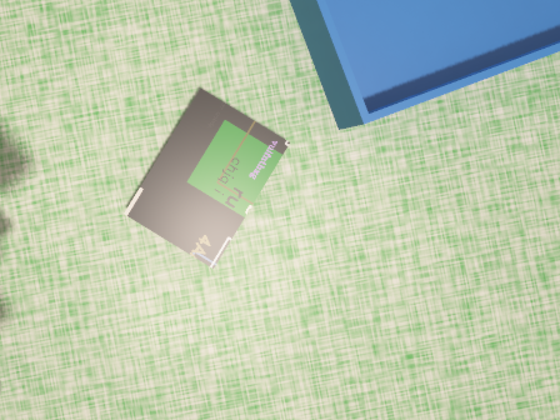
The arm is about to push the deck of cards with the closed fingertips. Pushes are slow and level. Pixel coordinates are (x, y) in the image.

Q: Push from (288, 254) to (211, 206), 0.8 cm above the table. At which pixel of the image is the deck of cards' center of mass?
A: (206, 177)

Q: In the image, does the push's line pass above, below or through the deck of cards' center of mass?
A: Below it

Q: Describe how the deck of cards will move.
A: It slides, and turns clockwise by about 20° (seen from above).
